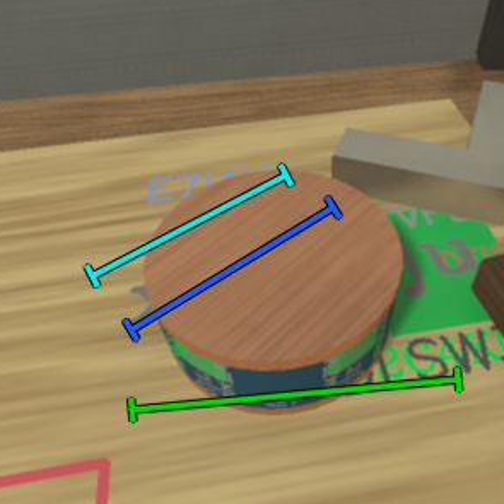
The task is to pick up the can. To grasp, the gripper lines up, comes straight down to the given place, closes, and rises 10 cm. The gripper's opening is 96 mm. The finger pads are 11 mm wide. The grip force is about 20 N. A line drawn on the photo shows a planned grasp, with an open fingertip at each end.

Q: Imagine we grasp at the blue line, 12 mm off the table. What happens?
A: It's held firmly, and lifts cleanly.
